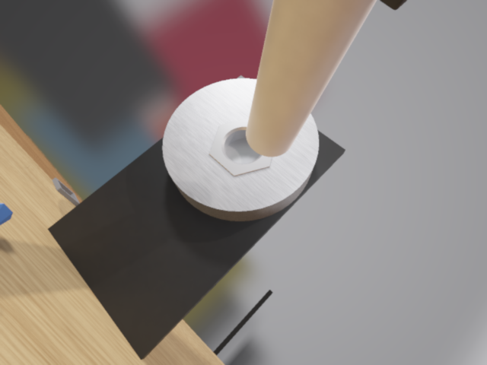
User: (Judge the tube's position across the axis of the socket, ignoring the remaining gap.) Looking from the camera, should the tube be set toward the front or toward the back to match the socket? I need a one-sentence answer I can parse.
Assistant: It should be set toward the back.
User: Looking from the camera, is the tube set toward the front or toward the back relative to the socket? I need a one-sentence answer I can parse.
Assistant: It is set toward the front.
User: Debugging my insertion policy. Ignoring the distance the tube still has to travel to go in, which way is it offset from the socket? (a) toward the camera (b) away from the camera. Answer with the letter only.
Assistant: a
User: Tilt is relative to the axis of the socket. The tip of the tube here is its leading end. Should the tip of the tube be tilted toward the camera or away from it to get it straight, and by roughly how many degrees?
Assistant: Toward the camera, 7°
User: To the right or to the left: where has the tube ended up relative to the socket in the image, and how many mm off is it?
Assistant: To the right, 20.5 mm
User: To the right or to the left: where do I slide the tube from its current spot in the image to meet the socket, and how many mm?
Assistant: To the left, 20.5 mm
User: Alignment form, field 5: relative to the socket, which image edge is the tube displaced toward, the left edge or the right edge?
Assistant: Right edge
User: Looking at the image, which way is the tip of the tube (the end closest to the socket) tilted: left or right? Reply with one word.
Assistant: left
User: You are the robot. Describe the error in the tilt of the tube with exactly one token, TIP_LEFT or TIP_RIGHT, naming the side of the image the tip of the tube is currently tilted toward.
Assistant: TIP_LEFT
